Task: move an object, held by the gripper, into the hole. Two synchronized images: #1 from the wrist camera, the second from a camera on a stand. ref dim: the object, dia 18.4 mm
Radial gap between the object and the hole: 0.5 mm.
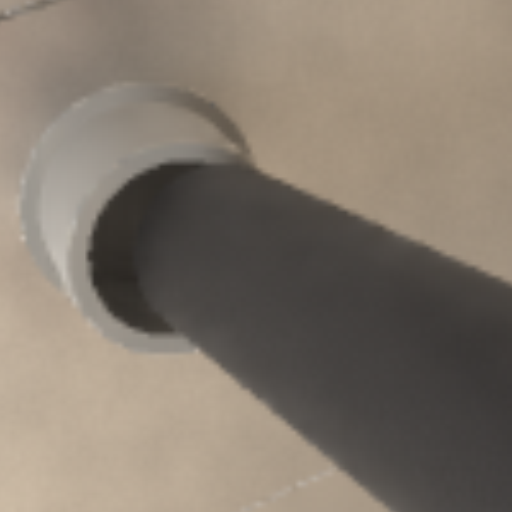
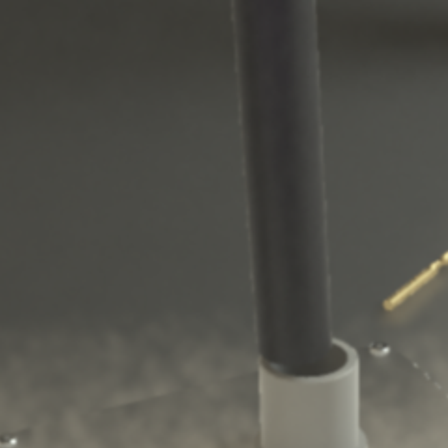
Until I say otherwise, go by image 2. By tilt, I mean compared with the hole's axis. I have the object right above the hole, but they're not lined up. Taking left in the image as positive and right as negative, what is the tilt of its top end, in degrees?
2°
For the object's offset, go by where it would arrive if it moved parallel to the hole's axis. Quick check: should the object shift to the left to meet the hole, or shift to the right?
It should shift to the right.
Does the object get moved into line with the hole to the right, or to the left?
right
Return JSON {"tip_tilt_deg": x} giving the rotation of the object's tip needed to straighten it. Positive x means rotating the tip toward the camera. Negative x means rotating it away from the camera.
{"tip_tilt_deg": 5}
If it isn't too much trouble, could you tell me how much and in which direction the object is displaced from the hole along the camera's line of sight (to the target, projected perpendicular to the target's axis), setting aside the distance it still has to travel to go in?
1 mm toward the camera
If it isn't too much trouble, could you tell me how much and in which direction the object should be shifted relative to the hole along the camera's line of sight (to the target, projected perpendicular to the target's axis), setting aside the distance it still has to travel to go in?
1 mm away from the camera
